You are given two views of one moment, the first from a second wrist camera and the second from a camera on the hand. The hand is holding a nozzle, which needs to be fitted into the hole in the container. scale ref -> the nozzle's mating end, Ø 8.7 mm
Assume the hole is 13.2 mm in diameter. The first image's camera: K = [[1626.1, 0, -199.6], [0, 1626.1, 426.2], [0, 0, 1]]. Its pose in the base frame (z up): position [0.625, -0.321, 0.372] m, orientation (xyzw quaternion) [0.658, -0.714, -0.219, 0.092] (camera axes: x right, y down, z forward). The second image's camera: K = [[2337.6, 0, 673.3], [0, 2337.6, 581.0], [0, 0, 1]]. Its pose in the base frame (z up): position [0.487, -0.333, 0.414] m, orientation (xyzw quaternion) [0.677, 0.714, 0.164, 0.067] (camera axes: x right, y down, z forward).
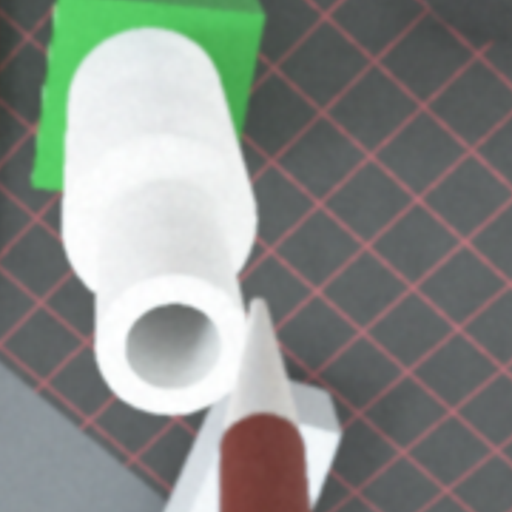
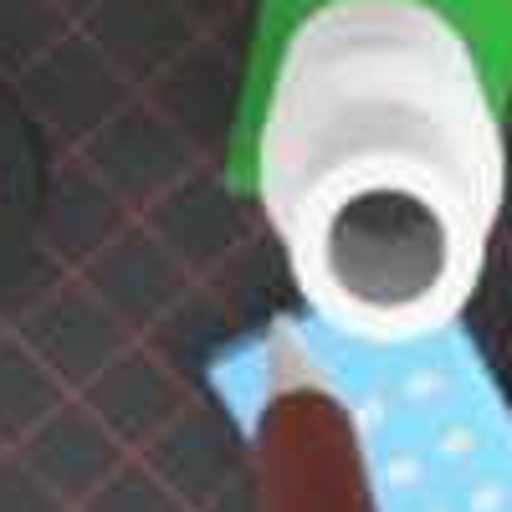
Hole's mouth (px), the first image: (172, 347)
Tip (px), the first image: (258, 304)
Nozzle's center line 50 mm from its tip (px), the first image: (263, 479)
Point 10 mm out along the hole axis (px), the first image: (176, 377)
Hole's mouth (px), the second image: (386, 248)
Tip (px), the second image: (281, 322)
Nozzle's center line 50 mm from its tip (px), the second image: (309, 459)
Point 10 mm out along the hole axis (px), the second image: (387, 267)
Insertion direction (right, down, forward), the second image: [-0.13, -0.33, 0.94]
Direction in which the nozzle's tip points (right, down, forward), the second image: [-0.20, -0.34, 0.92]
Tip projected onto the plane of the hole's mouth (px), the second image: (282, 312)
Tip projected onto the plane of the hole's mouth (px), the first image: (255, 291)

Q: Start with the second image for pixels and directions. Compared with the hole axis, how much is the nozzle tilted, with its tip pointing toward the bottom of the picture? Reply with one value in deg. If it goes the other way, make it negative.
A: -1

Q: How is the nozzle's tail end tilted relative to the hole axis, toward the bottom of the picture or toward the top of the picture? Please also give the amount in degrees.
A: Down, 1°

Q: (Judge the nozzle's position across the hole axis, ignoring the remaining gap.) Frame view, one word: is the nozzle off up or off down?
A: down

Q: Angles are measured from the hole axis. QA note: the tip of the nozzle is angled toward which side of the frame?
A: Left

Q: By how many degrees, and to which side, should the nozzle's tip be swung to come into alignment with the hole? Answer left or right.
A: 4 degrees, right

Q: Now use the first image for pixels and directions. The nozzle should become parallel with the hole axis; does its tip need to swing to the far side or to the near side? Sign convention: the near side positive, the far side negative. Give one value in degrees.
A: 1
